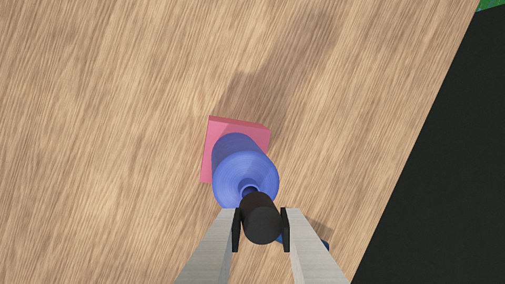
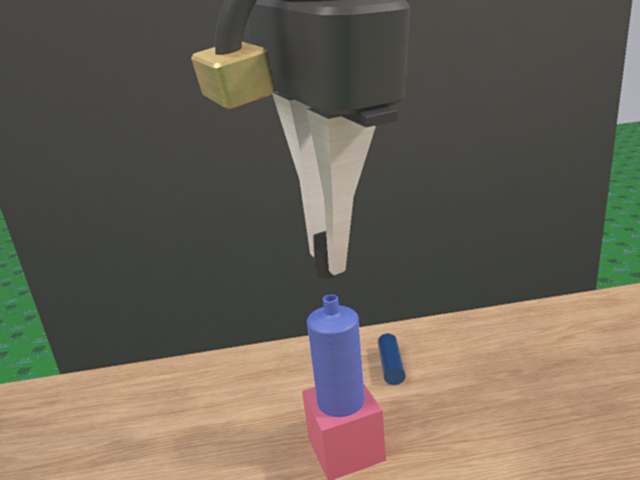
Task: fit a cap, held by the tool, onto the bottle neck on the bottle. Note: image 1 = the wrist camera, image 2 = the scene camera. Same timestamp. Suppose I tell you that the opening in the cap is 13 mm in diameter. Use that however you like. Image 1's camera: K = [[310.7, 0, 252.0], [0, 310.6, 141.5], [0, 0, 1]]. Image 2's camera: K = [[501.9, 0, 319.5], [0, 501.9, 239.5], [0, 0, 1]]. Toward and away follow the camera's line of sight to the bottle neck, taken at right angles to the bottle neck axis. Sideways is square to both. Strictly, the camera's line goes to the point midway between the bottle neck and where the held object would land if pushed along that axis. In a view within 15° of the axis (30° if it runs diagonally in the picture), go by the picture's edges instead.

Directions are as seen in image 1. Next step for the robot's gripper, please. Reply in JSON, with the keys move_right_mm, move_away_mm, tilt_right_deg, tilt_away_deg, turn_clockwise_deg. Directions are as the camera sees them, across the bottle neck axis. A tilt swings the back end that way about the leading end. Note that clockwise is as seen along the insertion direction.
{"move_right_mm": -0.2, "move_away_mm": 0.5, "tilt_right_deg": 0, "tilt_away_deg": 0, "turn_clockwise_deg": 0}
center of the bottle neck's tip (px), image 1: (250, 194)
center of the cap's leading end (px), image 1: (256, 208)
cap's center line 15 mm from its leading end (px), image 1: (261, 221)
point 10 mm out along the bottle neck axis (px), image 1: (253, 201)
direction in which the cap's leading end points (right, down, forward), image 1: [-0.13, -0.16, 0.98]
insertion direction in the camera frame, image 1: [-0.14, -0.17, 0.98]
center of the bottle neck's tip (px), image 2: (330, 298)
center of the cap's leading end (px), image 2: (327, 274)
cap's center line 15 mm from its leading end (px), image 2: (325, 255)
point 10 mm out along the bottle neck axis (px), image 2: (329, 286)
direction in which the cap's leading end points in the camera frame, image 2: [0.10, 0.92, 0.38]
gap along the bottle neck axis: 20.4 mm
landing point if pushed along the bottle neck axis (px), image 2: (329, 298)
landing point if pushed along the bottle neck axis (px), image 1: (250, 193)
